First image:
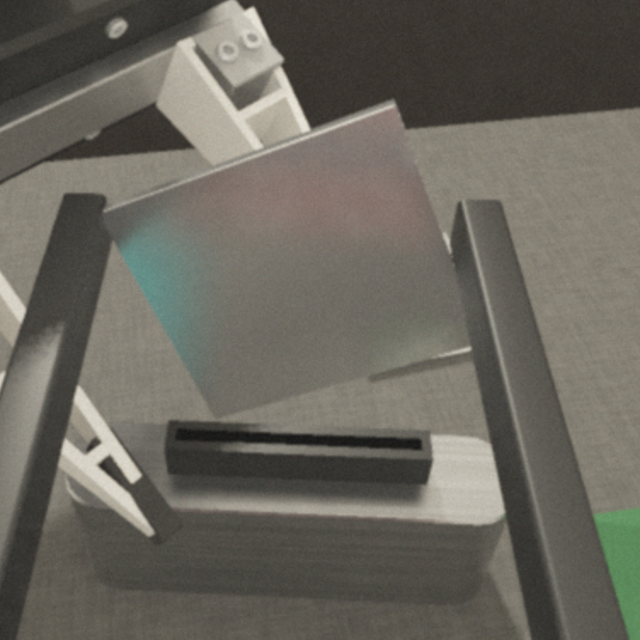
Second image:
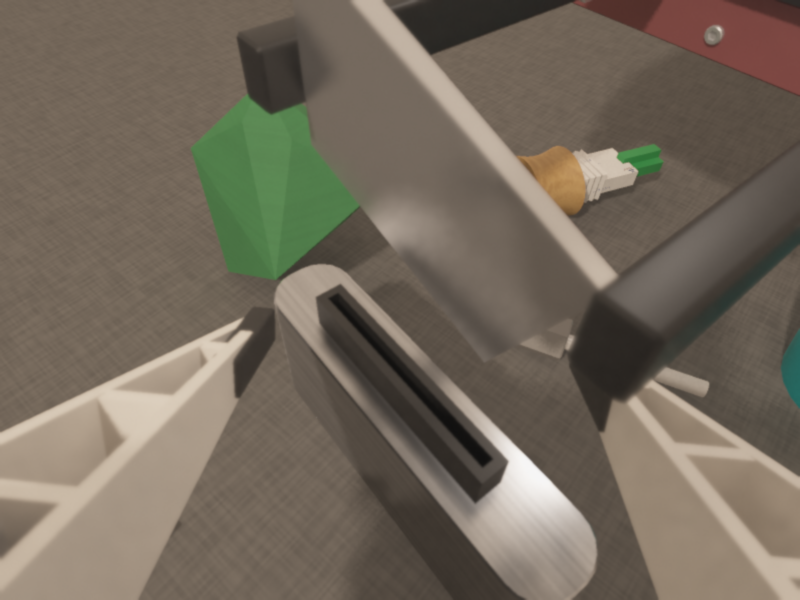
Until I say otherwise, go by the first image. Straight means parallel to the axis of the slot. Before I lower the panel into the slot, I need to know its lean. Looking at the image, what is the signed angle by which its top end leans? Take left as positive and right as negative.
24°
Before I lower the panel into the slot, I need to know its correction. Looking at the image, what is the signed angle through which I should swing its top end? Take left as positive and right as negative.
-24°
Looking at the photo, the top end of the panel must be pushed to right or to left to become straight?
right
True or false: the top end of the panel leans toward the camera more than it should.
False
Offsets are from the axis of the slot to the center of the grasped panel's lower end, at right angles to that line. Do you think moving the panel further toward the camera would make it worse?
Yes
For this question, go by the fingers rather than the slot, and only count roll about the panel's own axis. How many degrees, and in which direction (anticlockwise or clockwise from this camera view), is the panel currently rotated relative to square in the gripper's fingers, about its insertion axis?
3°, clockwise
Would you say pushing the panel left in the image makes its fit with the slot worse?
No
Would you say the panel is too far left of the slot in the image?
No
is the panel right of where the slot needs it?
yes
